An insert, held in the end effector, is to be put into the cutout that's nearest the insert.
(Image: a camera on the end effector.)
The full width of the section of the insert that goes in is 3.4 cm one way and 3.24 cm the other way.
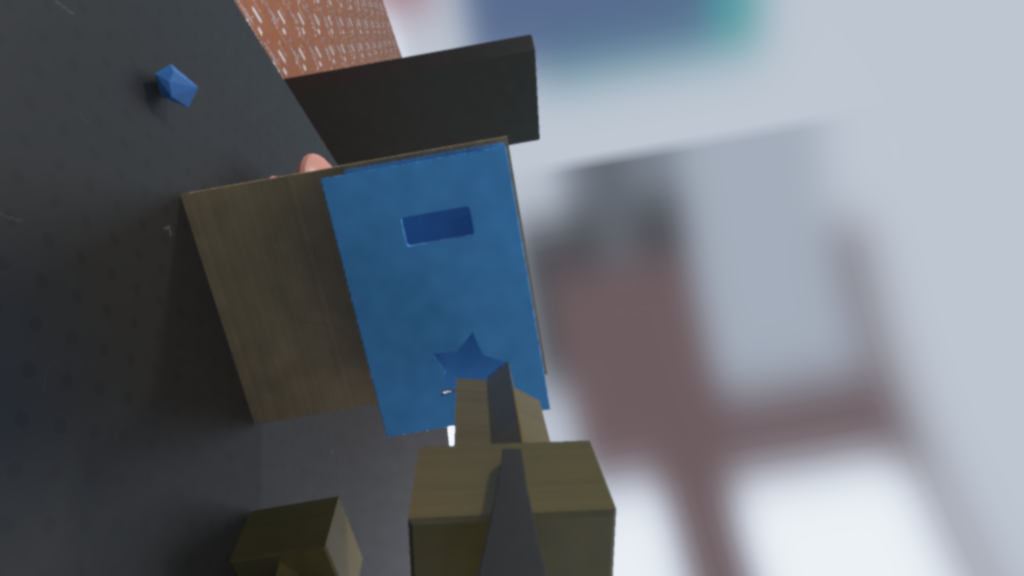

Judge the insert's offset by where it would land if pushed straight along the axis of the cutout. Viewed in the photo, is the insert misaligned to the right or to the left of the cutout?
Right
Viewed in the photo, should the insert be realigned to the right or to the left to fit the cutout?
Left
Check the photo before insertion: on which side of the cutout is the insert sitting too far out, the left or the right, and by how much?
The right, 11.8 mm
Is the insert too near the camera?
Yes
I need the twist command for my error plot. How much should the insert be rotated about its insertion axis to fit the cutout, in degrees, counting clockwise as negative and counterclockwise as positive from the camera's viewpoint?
10°
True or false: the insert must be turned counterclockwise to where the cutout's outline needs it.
True
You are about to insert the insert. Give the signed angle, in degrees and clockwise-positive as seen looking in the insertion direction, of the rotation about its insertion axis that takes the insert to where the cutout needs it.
-10°
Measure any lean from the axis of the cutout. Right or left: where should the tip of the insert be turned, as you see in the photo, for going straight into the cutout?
right
